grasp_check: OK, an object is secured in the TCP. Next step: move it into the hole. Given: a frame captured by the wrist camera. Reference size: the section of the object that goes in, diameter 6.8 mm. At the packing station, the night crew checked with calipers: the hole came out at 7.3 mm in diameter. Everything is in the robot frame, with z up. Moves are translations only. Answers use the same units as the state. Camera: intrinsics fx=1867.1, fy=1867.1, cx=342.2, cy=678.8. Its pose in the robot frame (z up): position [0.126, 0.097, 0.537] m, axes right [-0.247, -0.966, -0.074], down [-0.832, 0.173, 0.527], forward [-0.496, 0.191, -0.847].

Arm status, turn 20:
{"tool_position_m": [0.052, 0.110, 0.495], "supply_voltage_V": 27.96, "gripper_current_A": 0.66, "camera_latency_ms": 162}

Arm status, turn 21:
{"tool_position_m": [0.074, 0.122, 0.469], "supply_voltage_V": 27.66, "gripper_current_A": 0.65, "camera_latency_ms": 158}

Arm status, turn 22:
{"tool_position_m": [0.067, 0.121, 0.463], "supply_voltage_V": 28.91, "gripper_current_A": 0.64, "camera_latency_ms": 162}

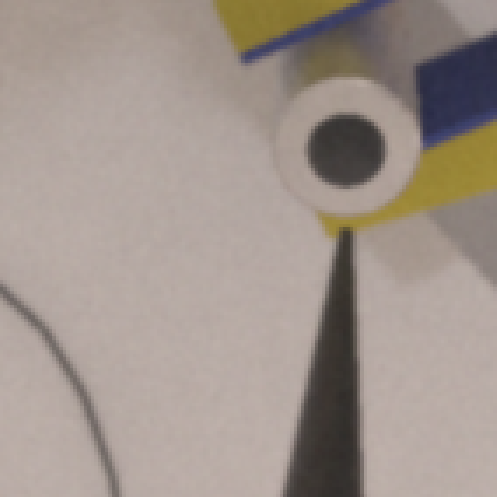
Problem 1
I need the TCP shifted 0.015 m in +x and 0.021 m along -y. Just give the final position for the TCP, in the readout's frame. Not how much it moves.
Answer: [0.082, 0.100, 0.463]
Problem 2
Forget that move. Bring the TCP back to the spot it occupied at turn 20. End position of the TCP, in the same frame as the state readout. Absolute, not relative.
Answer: [0.052, 0.110, 0.495]
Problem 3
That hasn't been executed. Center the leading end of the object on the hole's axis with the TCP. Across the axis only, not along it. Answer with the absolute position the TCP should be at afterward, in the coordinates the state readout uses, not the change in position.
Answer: [0.065, 0.122, 0.463]
